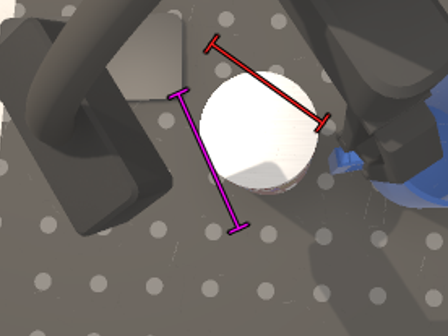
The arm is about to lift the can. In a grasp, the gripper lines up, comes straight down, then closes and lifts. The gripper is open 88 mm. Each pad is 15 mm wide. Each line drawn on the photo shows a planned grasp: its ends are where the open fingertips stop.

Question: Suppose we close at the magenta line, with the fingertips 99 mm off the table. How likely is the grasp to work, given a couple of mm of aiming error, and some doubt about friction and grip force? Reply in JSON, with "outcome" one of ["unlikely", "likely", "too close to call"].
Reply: {"outcome": "unlikely"}
